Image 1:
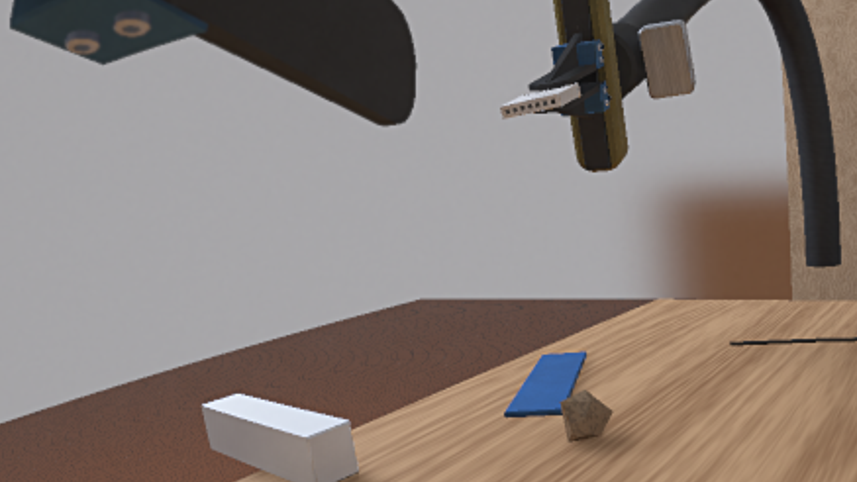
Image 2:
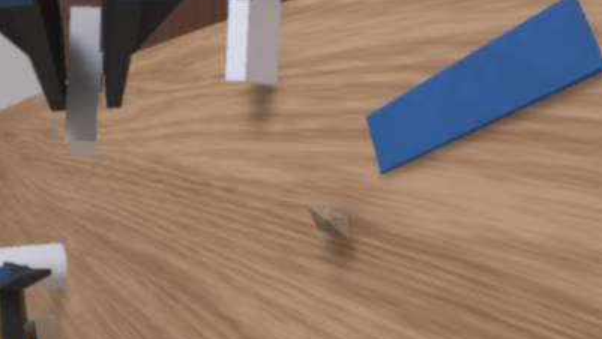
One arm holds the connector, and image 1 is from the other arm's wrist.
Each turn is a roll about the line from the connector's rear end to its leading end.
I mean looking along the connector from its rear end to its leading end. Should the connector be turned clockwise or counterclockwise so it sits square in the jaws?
counterclockwise
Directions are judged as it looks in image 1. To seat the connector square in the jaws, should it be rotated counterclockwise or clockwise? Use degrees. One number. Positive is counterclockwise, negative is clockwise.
-5
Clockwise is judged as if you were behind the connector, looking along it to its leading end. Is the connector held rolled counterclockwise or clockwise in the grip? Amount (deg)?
clockwise, 5 degrees
